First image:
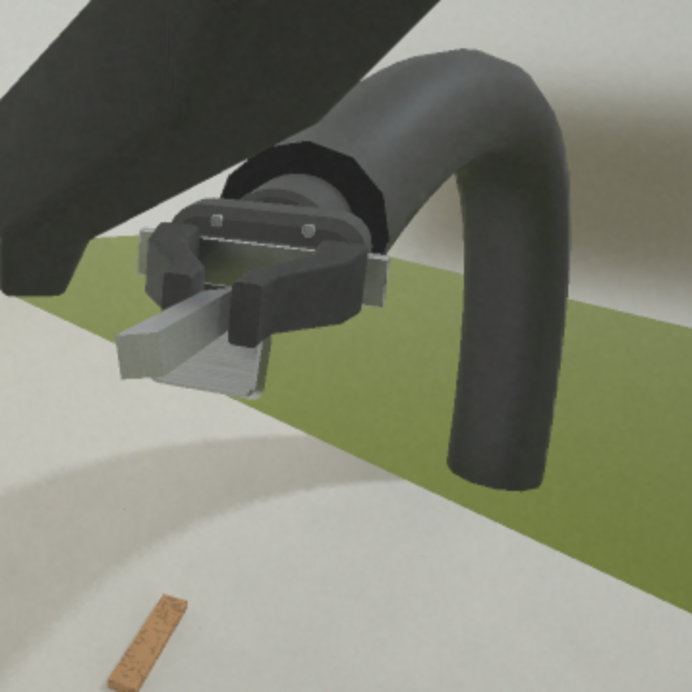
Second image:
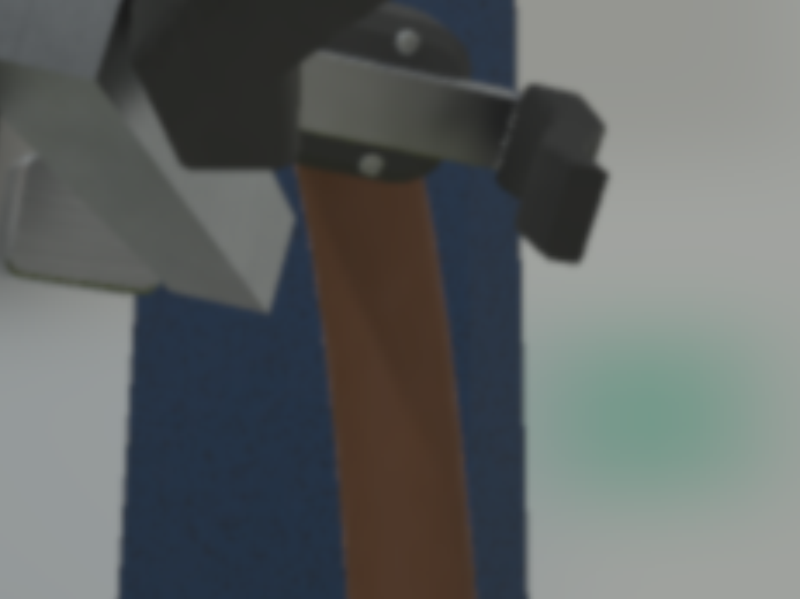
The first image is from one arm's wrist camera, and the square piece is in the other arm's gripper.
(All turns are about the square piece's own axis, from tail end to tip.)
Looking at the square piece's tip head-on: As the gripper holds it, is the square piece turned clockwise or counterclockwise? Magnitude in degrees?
13.7 degrees counterclockwise
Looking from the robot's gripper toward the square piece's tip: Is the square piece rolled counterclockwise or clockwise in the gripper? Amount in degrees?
13.7 degrees clockwise
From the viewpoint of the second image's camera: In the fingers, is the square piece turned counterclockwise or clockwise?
Clockwise
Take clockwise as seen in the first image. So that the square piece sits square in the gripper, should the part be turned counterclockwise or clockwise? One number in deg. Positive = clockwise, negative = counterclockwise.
13.7
